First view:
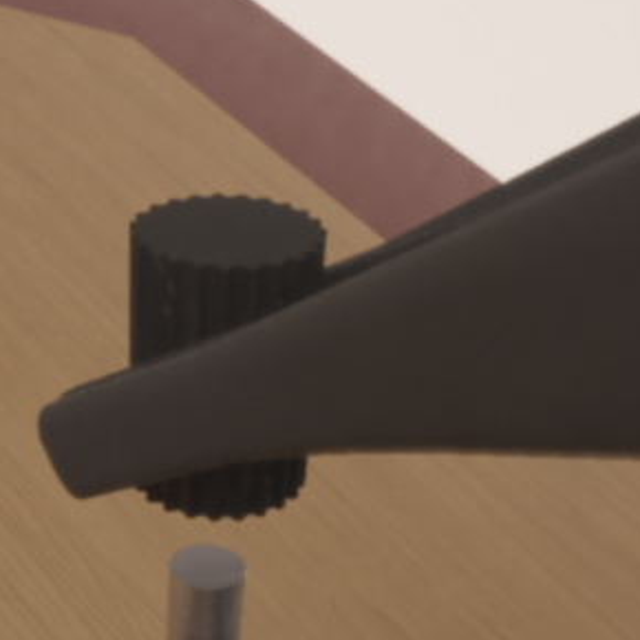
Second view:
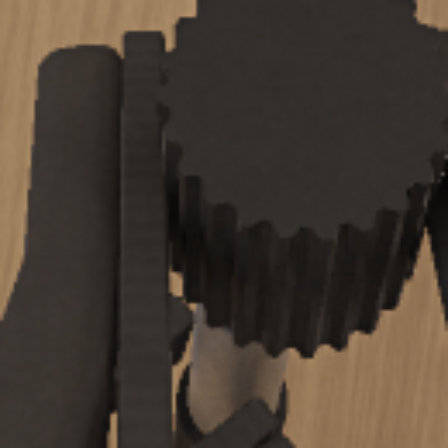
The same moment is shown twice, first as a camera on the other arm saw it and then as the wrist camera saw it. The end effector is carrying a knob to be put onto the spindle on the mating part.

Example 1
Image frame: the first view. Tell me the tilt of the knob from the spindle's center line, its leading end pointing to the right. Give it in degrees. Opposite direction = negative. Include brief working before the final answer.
Leading end at (217, 471)
20 mm back along its center line: (226, 248)
If it were straight, that would be at (230, 246)
The difference has a component of 3.8 px to the left
At about 13.2 px/mm, that's 3.8 / 13.2 = 0.3 mm
Its rear end leans asin(0.3 / 20) = 1° that way, so its leading end points to the right
Answer: 1

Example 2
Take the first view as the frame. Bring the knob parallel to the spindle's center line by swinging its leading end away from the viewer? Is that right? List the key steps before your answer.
If it were straight, the knob would be seen about 59° from end-on
It's seen about 57° from end-on
Its rear end leans 59 - 57 = 2° toward the viewer, so its leading end points away from the viewer
Answer: No

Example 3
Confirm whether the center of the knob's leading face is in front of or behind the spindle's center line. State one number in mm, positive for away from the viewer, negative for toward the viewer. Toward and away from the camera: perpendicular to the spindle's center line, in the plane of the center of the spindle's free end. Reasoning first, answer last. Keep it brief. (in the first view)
The first view: leading end at (217, 471), spindle at (207, 566)
The second view: leading end at (291, 229), spindle at (250, 285)
Let g be the gap along the axis, d the offset away from the first view's camera, and s the offset to the right in the first view
s ≈ 0.3 mm
In the first view it looks 7.9 mm out along the axis: 0.82 g + 0.58 d = 7.9
In the second view it looks 1.8 mm across the axis (right is positive): 0.73 d + 0.69 s = 1.8
Solving: g = 8.1 mm, d = 2.2 mm
Answer: 2.2

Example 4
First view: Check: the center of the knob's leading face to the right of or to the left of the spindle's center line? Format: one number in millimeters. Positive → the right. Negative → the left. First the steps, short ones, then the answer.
Leading end at (217, 471), spindle at (207, 566)
Gap along the axis ≈ 8.2 mm
Pushed straight on, it lands at (212, 551)
Its miss has a component of 4.0 px to the right
Scale that way ≈ 11.64 px/mm
Offset = 4.0 / 11.64 = 0.3 mm
Answer: 0.3
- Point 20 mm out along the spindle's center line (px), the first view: (219, 355)
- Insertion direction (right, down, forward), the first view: [-0.02, 0.87, 0.49]
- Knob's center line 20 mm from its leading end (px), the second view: (305, 103)
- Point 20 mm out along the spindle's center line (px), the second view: (268, 174)
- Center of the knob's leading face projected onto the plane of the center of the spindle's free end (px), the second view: (282, 271)

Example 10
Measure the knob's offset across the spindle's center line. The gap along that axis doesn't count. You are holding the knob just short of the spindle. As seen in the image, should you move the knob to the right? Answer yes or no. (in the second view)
No

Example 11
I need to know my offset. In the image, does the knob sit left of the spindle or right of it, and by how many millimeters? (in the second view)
Right of it, 1.8 mm
